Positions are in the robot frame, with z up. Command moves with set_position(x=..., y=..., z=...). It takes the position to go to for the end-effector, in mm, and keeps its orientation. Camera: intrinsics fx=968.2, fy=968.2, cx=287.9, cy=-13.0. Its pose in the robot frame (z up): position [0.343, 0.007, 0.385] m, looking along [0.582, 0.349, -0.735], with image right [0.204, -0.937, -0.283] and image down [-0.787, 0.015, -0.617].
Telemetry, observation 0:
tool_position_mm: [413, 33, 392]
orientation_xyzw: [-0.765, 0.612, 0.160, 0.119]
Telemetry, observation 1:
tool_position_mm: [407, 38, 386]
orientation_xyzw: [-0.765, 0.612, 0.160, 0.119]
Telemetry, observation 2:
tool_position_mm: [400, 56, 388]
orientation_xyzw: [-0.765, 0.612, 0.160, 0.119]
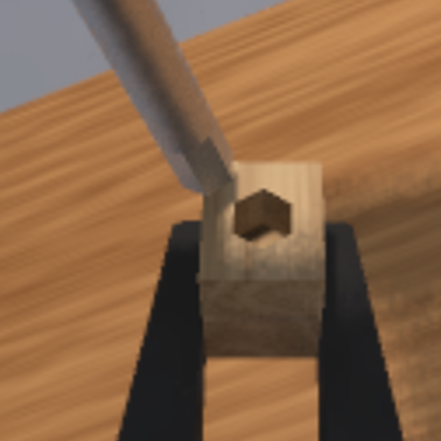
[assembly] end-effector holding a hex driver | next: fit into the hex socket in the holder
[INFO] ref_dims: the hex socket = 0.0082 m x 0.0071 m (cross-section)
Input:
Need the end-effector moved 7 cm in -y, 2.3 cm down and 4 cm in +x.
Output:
set_position(x=440, y=-14, z=365)
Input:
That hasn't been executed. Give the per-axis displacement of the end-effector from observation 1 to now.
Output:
[-7, 18, 2]
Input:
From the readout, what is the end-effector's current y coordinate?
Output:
56 mm
